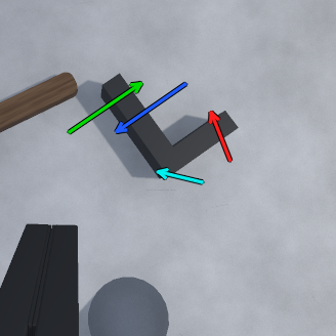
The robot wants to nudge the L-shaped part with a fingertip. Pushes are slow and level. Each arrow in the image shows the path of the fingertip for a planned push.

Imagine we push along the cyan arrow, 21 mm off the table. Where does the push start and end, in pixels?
From (202, 182) to (158, 171)

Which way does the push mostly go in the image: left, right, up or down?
left

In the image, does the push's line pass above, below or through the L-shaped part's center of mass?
Below it

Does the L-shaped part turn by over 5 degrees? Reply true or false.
true
